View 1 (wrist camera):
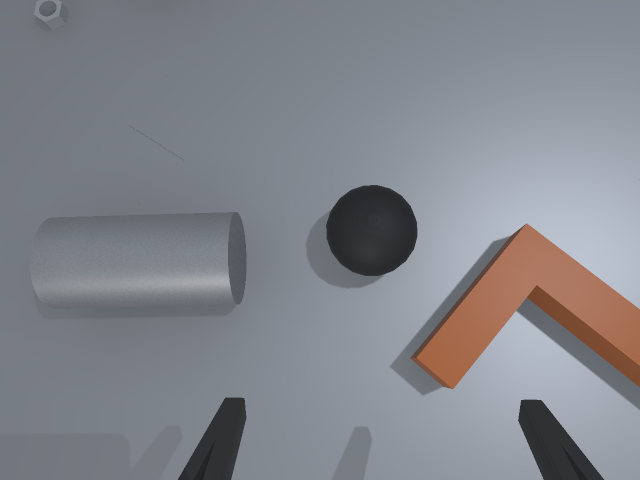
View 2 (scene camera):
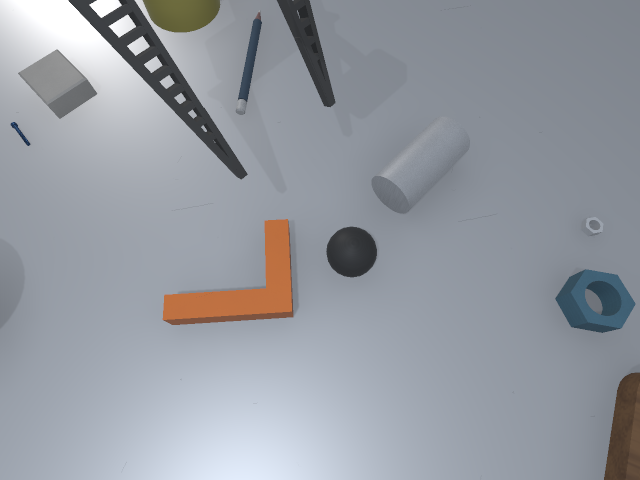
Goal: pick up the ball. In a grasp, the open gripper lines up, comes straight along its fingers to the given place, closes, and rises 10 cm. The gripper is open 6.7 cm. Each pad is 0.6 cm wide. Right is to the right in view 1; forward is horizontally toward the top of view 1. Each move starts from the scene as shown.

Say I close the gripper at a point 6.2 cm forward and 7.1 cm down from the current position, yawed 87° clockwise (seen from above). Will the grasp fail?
No.

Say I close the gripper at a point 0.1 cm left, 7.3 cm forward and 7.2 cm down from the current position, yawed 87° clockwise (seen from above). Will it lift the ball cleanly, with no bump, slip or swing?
Yes

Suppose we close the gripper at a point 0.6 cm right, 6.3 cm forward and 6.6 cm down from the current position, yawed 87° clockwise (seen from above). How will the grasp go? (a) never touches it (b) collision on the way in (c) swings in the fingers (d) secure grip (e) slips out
d

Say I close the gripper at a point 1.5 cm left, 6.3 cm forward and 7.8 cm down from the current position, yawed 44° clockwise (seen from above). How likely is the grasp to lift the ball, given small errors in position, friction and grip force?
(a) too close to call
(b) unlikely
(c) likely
b

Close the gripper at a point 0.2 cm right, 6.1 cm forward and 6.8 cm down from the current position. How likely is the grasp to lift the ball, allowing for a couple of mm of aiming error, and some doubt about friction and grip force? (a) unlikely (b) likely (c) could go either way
c

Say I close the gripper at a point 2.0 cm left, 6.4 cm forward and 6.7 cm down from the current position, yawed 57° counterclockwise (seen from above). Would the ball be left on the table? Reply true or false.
true

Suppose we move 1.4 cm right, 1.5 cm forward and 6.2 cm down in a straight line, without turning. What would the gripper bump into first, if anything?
Nothing

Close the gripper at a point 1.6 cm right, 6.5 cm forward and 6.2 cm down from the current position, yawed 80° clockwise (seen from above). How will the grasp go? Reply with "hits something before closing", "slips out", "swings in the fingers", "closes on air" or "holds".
slips out

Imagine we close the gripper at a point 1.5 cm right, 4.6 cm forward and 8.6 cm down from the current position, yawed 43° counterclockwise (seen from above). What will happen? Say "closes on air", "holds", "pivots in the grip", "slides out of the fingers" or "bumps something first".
closes on air

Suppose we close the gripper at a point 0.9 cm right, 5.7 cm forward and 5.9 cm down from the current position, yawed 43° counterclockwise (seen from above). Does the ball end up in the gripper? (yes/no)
no
